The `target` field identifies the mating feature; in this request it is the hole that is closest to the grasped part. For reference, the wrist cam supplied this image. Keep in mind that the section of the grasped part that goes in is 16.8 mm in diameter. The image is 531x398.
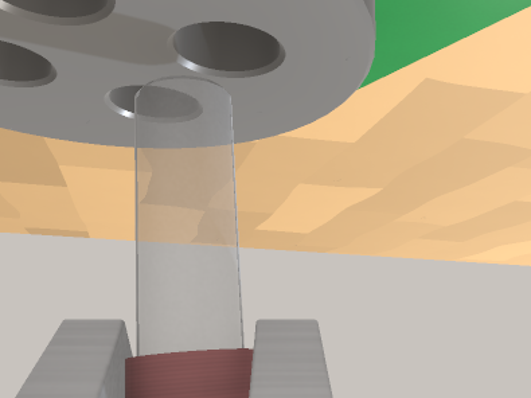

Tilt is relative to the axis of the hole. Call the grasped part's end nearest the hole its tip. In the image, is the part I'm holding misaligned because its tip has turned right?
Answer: No

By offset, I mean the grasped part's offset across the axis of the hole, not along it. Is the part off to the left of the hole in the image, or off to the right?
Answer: It's off to the left.

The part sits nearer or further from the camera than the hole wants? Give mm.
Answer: Further, 1.5 mm.

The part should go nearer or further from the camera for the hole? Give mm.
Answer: Nearer, 1.5 mm.

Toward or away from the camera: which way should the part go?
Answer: Toward the camera

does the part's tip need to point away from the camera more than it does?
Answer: no

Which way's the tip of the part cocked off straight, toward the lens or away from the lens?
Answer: Away
